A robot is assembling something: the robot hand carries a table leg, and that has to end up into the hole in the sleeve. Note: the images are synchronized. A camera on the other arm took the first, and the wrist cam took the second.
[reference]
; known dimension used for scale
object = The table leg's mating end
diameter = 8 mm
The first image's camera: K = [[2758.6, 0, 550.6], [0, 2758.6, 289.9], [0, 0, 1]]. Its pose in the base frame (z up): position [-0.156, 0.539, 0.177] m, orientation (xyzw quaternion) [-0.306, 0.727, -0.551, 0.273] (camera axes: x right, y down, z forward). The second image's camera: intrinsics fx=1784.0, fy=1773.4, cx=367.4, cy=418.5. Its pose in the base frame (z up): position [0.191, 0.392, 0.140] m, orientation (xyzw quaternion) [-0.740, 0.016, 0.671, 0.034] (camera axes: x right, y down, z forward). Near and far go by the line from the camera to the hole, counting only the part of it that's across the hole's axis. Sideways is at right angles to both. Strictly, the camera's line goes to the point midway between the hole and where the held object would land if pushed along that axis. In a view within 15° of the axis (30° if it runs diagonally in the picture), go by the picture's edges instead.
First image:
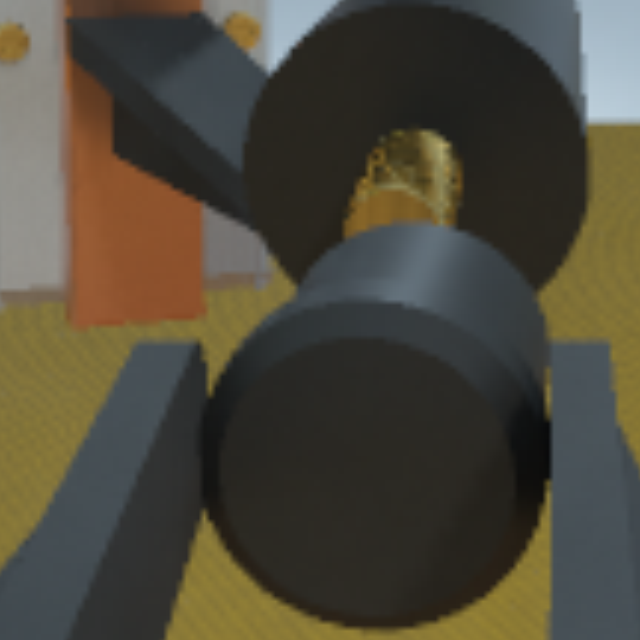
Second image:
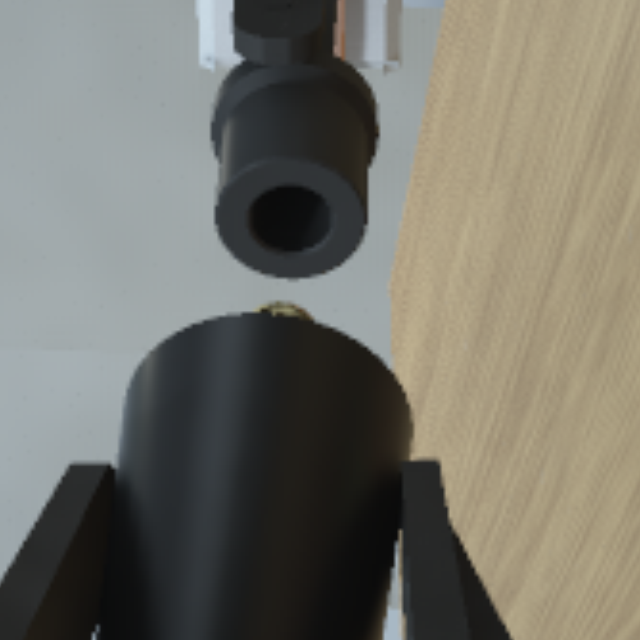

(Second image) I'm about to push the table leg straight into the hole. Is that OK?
No. Tilt the table leg's back end 3° to the right, pivoting on its leading end. Shift the table leg 5.1 mm further from the camera. Then slide it straight in.
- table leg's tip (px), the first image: (394,234)
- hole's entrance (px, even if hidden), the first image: (417,349)
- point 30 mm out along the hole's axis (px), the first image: (465,226)
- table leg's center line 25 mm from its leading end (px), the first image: (428,138)
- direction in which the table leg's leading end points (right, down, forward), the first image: [-0.06, 0.34, -0.94]
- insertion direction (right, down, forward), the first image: [-0.08, 0.29, -0.95]
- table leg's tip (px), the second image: (281,329)
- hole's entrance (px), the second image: (291,221)
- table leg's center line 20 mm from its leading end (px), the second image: (264,458)
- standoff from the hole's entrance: 26.4 mm
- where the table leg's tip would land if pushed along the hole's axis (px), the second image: (288,185)
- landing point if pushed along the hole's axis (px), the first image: (341,343)
